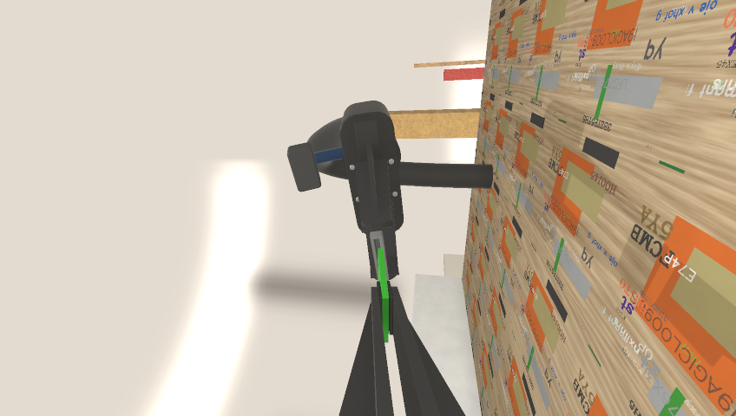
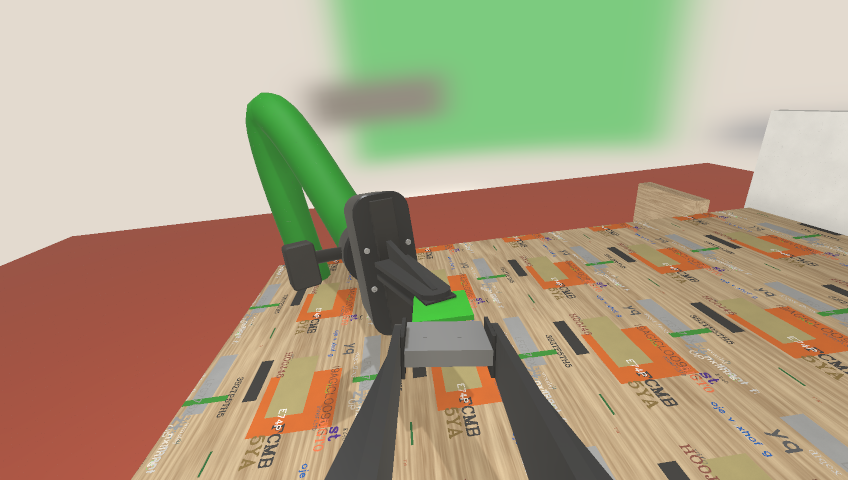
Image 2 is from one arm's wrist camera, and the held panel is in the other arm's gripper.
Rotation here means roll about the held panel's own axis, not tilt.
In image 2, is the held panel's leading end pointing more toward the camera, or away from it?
toward
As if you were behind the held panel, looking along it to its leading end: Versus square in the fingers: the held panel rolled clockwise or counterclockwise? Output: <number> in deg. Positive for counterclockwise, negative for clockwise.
1.4
